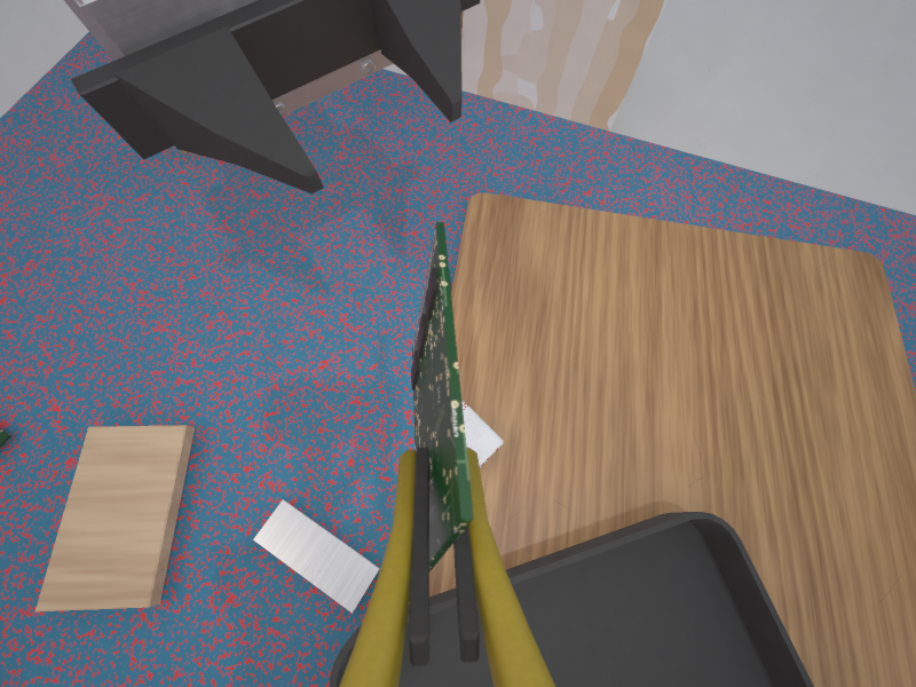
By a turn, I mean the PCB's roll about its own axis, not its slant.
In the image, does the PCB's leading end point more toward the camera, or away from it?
away

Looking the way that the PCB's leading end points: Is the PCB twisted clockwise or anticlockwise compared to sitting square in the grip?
clockwise

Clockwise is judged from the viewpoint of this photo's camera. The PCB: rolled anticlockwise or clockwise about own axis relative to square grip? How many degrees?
10 deg clockwise

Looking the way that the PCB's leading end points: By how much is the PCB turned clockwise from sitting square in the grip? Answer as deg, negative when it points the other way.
10

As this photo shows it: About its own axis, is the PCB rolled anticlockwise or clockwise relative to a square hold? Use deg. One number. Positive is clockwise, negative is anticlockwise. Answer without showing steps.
10
